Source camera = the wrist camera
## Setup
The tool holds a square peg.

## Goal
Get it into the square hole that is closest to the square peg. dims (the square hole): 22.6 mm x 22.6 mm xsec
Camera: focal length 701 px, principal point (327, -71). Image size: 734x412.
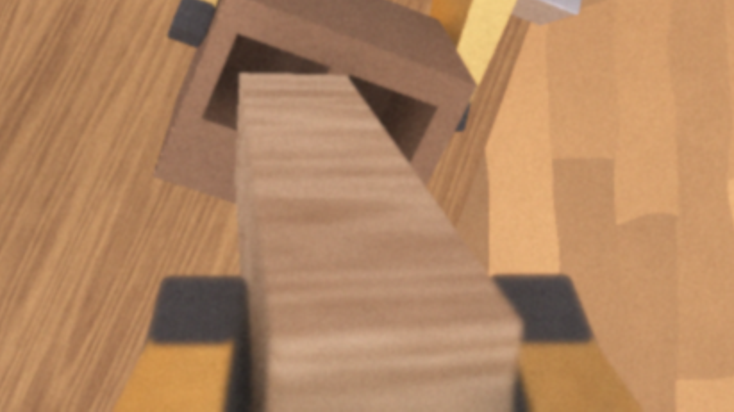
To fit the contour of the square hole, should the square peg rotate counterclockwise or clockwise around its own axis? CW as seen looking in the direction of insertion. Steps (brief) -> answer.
Across its leading end, its midline runs from (242, 124) to (337, 125)
Matched to the square hole, that would run from (245, 109) to (334, 140)
So it's rolled about 19° counterclockwise
Answer: Clockwise

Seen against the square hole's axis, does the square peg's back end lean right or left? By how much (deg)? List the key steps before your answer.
Leading end at (290, 125)
50 mm back along its center line: (325, 238)
If it were straight, that would be at (294, 304)
The difference has a component of 29.9 px right
At about 7.01 px/mm, that's 29.9 / 7.01 = 4.3 mm
Its back end leans asin(4.3 / 50) = 5° that way, so its leading end points left
Answer: 5° right

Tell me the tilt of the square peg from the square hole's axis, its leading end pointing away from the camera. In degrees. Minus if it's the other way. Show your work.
If it were straight, the square peg would be seen about 30° from end-on
It's seen about 19° from end-on
Its back end leans 30 - 19 = 11° towards the camera, so its leading end points away from the camera
Answer: 11

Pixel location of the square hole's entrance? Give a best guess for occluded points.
(265, 92)

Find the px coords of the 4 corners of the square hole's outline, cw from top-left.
(237, 32), (330, 67), (292, 150), (200, 118)

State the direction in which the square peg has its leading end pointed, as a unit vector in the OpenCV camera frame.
[-0.15, -0.04, 0.99]

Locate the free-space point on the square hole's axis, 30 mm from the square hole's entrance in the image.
(261, 168)

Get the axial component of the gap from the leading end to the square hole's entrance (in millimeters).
11.6

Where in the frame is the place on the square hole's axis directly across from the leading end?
(264, 118)

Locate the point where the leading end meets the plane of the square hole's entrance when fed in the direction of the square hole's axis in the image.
(289, 99)

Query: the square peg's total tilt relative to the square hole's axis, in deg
13
